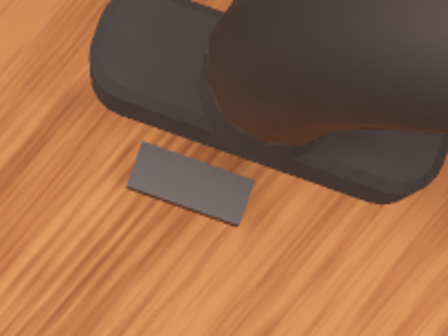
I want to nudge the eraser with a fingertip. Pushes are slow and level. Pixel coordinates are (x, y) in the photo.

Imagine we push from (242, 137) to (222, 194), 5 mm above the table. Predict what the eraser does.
It slides, and turns clockwise by about 30° (seen from above).
